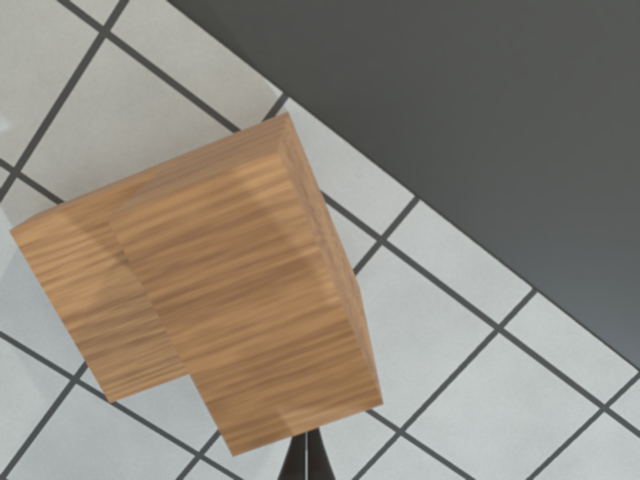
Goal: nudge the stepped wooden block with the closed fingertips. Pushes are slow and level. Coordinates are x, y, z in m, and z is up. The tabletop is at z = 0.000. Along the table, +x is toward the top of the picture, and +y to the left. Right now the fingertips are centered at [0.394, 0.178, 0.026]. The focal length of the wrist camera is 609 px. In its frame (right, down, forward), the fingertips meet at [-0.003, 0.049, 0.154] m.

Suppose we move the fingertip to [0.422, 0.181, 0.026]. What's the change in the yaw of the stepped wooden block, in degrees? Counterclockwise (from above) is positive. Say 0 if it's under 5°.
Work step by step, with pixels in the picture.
The push goes from [306, 433] to [292, 332].
In the picture, it goes mostly up.
The center of mass is at [229, 267]. Projected to the push's height, it's at [227, 271].
The push's line passes right of the center of mass.
Pushing up, right of the center of mass, turns it counterclockwise.
Answer: 7

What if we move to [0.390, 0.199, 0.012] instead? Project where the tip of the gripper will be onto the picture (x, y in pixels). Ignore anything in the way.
[231, 414]
